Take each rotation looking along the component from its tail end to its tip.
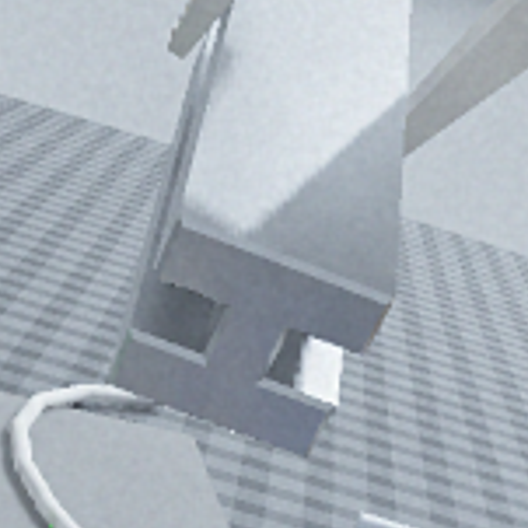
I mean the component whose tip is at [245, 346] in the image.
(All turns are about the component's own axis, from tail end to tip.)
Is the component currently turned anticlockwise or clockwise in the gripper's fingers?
clockwise
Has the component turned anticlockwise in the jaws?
no
